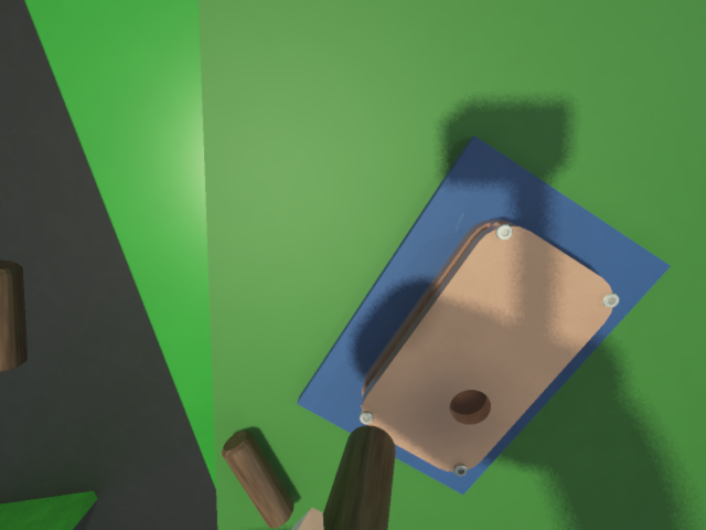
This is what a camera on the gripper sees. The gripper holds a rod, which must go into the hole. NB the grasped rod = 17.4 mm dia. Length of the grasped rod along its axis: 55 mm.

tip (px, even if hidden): [371, 445]
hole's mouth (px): [470, 407]
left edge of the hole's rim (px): [449, 410]
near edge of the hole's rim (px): [467, 390]
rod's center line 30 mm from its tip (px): [357, 511]
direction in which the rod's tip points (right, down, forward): [0.18, -0.12, 0.98]
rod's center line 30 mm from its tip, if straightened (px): [371, 526]
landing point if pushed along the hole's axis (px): [371, 386]
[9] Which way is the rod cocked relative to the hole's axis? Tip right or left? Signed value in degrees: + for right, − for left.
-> 5.3
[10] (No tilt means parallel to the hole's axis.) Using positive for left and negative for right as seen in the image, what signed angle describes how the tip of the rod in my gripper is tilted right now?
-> -5.3°
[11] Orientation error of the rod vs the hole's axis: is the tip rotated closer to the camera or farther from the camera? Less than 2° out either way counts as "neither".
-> farther
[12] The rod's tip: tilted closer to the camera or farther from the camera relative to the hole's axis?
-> farther
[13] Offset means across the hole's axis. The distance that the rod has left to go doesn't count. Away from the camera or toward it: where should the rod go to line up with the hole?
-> Away from it
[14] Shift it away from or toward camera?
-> Away
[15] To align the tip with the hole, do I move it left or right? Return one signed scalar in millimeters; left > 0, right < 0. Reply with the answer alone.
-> -41.0
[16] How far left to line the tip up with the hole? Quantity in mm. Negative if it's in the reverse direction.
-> -41.0
